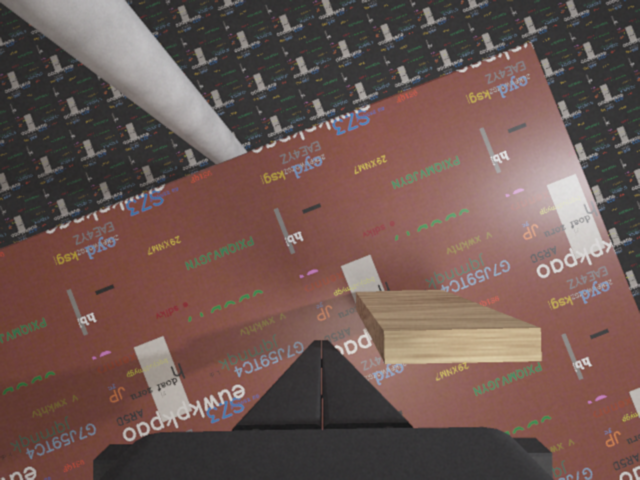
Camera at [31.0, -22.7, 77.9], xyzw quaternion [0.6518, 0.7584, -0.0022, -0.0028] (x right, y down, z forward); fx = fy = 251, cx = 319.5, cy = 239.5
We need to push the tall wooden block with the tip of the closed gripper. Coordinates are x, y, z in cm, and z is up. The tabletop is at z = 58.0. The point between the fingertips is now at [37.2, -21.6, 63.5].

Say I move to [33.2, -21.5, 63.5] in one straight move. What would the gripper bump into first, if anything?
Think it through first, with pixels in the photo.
Path of the gripper's tip: [321, 350] to [334, 283]
Height above the table: 5.5 cm to 5.5 cm
Nothing is in the way.
Answer: Nothing
